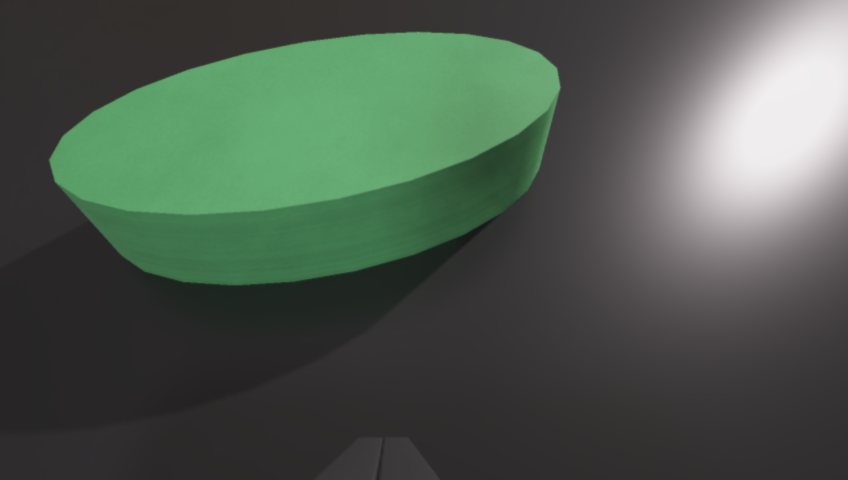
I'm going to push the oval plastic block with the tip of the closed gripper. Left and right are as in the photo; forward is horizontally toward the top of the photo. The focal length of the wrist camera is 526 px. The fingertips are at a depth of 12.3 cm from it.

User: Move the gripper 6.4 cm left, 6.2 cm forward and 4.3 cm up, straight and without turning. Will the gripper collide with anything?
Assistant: No.

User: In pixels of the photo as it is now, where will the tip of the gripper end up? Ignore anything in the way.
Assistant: (108, 125)

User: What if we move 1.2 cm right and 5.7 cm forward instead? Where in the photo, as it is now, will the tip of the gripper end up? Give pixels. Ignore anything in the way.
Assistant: (434, 245)

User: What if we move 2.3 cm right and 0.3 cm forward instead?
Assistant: (482, 435)
